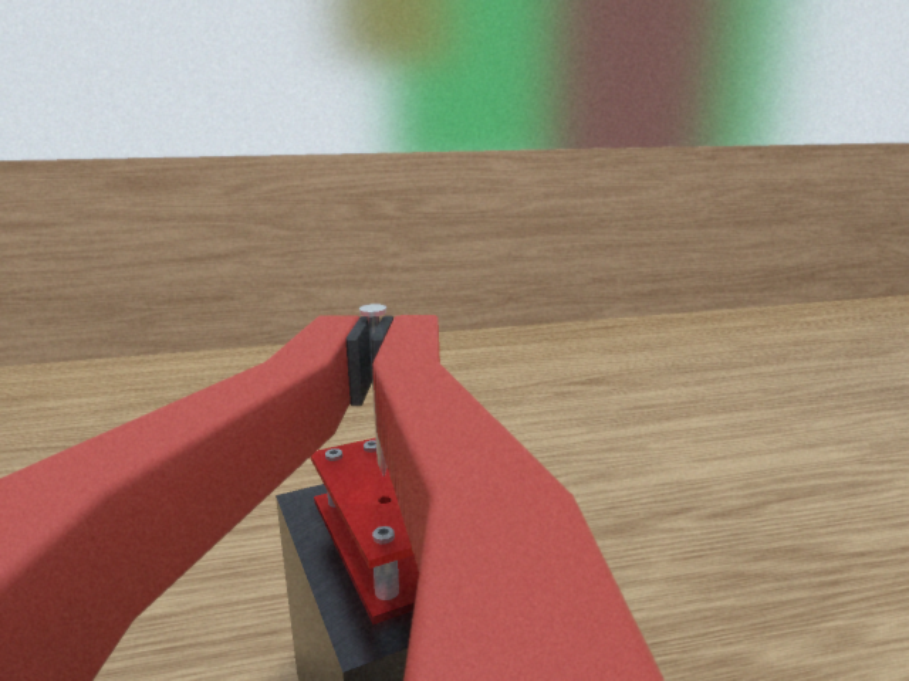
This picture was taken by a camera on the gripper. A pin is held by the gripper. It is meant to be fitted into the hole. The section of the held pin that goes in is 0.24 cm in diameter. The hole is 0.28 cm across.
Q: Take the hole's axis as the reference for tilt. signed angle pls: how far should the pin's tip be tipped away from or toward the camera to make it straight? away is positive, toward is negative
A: -2°
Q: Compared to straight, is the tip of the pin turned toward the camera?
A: No
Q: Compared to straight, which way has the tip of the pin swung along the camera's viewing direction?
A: Away from the camera
